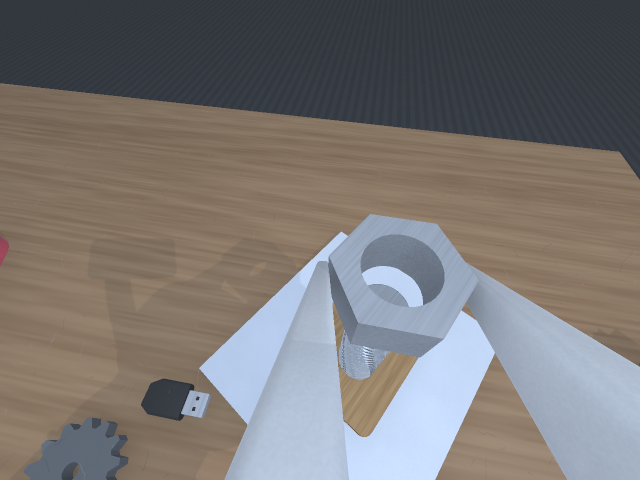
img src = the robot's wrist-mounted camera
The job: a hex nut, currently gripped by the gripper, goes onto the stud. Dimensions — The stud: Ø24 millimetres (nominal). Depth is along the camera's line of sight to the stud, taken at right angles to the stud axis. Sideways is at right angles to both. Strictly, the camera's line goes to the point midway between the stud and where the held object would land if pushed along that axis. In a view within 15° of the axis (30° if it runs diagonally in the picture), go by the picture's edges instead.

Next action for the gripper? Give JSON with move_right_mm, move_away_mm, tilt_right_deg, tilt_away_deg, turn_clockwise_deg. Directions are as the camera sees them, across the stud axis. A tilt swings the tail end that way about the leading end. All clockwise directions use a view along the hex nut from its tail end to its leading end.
{"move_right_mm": -0.1, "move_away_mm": 0.1, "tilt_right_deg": 0, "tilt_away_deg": 1, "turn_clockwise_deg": 0}

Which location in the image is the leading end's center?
(387, 296)

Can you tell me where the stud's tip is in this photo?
(381, 309)

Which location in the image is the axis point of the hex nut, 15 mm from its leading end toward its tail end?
(397, 276)

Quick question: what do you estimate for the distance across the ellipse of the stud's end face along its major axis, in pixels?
58 px

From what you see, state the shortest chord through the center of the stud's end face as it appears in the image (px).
50 px

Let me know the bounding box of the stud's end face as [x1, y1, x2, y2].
[353, 284, 408, 336]

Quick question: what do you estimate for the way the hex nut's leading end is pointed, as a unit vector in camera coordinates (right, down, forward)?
[-0.01, 0.57, 0.82]

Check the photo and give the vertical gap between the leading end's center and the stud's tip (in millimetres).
12 mm

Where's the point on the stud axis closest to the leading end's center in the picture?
(387, 295)

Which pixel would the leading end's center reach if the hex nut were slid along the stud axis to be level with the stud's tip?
(381, 309)

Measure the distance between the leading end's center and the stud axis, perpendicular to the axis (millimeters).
0 mm
